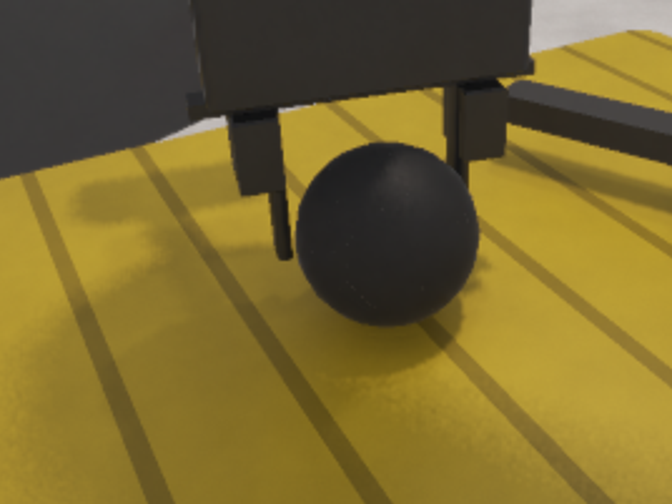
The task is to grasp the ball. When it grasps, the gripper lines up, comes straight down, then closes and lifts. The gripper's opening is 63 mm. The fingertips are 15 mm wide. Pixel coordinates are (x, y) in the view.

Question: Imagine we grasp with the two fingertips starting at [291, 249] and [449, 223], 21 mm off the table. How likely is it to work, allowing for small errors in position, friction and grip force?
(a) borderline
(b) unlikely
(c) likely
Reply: a
